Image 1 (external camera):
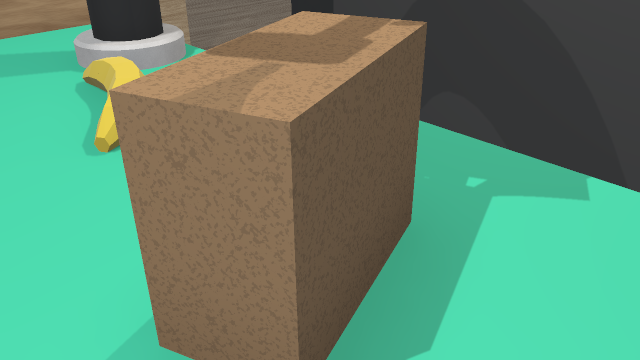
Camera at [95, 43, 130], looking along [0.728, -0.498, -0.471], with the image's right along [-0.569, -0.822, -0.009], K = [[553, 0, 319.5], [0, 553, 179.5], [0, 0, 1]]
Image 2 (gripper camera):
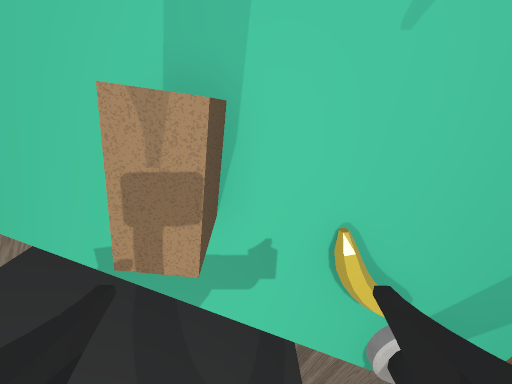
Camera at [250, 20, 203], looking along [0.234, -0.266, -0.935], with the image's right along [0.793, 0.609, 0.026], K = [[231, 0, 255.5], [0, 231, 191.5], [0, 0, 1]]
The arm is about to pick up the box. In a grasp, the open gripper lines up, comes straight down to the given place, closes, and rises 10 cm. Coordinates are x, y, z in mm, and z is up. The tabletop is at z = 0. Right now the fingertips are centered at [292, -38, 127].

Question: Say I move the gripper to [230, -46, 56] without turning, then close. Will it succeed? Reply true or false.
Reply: true

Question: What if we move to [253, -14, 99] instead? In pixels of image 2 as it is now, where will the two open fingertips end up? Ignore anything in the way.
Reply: [92, 168] and [326, 173]

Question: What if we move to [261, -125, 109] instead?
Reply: [8, 339] and [205, 338]
